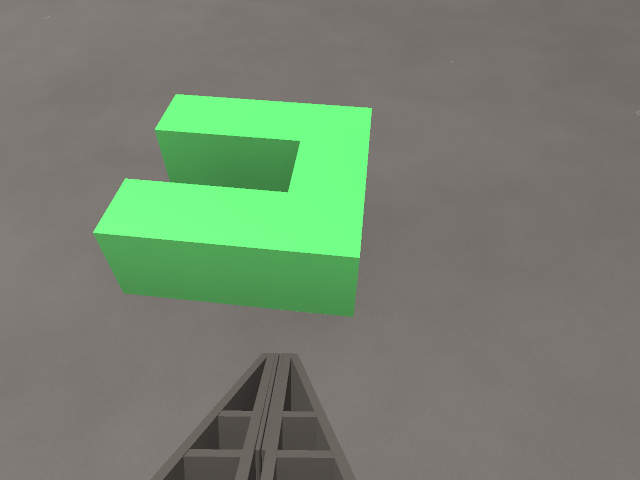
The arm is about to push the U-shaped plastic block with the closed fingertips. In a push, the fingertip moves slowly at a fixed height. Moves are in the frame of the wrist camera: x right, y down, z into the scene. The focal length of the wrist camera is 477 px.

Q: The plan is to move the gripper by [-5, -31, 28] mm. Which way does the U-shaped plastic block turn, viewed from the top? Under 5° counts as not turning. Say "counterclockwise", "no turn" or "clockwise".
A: no turn
